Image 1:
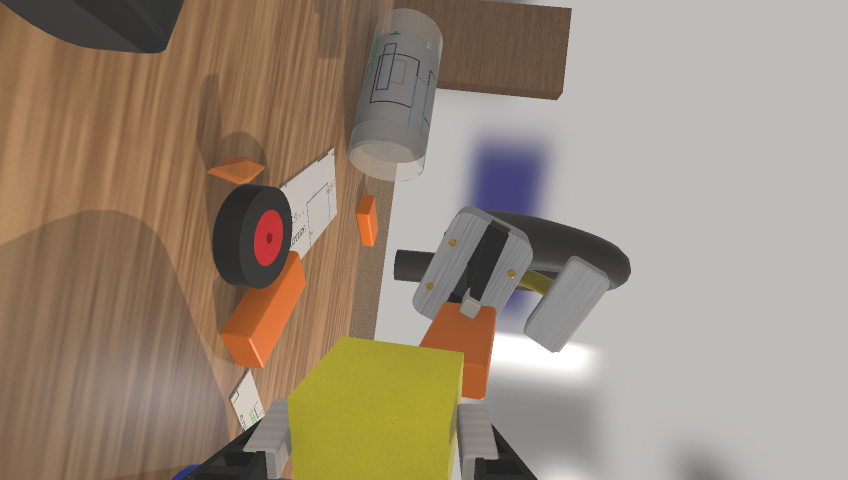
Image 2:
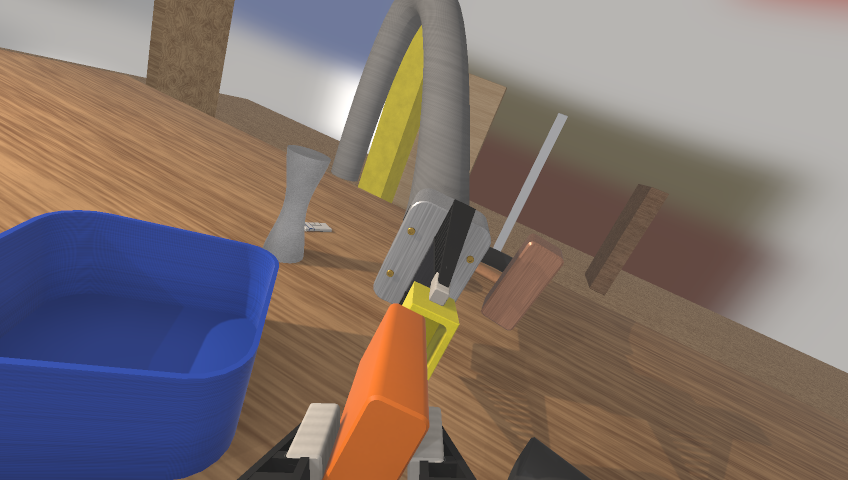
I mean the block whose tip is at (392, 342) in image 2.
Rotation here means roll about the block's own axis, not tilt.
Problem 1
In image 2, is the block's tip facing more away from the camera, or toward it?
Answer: away
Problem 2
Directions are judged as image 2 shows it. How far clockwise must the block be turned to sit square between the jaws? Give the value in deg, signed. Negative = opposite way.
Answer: -26
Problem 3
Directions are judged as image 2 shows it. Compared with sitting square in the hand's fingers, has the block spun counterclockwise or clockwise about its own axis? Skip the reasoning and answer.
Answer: clockwise
